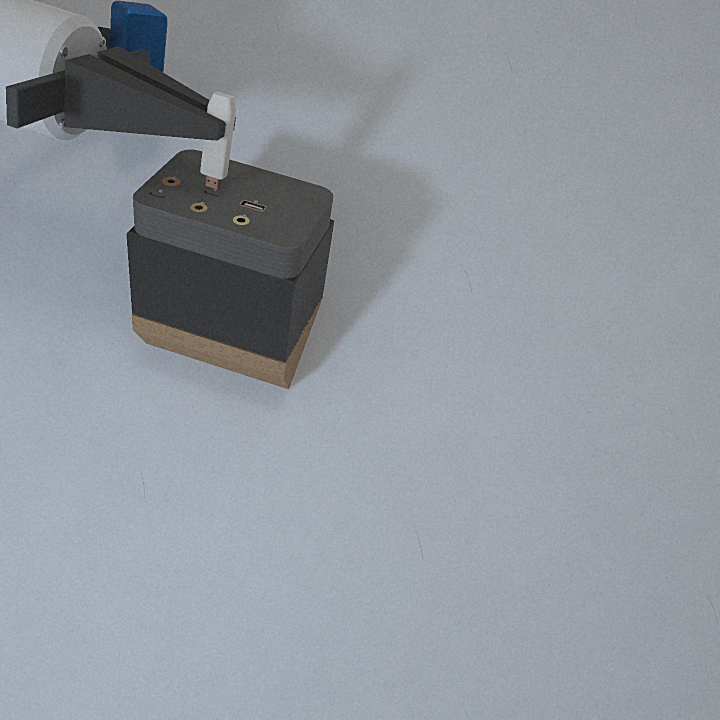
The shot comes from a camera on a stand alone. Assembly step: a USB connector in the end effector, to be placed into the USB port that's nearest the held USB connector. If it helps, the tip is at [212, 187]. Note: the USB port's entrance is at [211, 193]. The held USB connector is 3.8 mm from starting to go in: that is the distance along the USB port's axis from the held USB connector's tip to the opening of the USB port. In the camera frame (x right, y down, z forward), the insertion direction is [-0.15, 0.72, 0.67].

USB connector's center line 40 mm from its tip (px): [221, 111]
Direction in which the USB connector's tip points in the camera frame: [-0.23, 0.81, 0.54]
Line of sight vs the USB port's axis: 59°
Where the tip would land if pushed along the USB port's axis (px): [211, 193]
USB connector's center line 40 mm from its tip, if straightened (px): [213, 115]
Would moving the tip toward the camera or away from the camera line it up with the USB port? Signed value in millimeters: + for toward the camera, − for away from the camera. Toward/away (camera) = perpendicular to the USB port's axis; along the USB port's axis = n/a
0
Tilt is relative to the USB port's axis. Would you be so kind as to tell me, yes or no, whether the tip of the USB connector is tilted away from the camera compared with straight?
No
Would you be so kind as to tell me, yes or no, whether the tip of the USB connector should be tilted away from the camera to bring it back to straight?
Yes
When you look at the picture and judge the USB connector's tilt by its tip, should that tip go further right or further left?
The tip should go further right.
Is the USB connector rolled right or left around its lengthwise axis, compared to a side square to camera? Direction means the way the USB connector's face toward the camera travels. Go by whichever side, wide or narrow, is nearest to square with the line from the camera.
Left
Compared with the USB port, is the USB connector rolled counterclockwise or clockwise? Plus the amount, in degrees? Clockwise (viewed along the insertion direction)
Unclear from this view: probably between 22° clockwise and 6° counterclockwise. A closer look or another angle would help.
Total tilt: 10°
